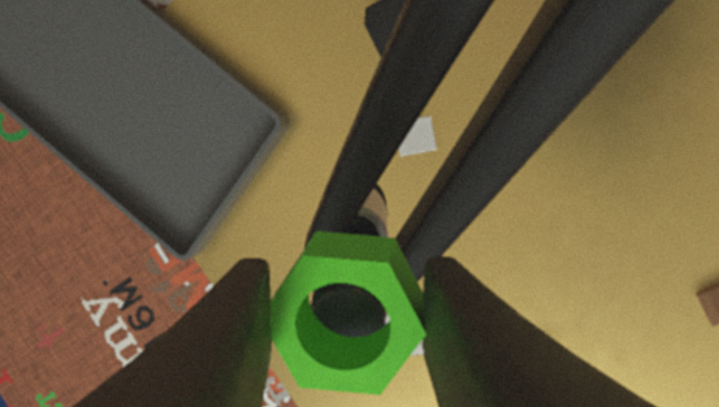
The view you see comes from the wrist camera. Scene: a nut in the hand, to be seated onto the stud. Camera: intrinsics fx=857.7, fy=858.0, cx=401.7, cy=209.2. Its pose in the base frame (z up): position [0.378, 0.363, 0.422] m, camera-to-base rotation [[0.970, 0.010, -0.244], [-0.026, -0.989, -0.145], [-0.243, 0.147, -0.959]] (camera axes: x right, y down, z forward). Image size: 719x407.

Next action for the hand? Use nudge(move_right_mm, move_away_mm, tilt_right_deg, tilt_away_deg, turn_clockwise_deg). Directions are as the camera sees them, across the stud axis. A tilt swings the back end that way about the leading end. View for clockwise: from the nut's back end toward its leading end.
nudge(-0.6, 5.6, 6, -4, 0)
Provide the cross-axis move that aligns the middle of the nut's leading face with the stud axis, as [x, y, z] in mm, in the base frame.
[-1.2, -5.5, -0.2]
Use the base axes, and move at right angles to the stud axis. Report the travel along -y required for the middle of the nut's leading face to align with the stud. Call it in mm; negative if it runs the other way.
+5.5
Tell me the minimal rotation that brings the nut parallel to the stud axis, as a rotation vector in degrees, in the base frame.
[-3, 6, 2]
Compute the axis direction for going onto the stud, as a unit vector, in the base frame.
[-0.28, 0.10, -0.96]
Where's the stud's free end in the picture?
(346, 326)
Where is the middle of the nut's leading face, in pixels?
(352, 296)
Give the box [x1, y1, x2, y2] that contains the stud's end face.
[308, 289, 385, 362]
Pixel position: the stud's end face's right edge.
(385, 327)
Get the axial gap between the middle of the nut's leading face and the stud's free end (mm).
2.7
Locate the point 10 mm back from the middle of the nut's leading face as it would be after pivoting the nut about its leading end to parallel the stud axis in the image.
(351, 322)
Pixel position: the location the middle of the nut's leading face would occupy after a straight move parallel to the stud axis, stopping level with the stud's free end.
(352, 290)
